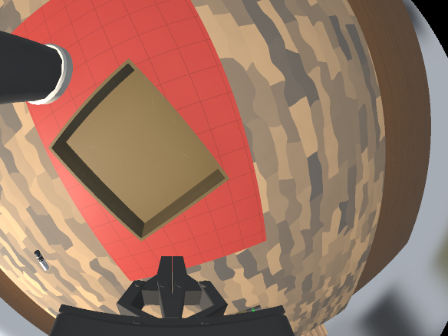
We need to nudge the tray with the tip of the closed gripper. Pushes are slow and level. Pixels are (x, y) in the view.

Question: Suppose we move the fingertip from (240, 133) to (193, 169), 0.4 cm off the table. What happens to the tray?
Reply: It slides, and turns clockwise by about 20° (seen from above).
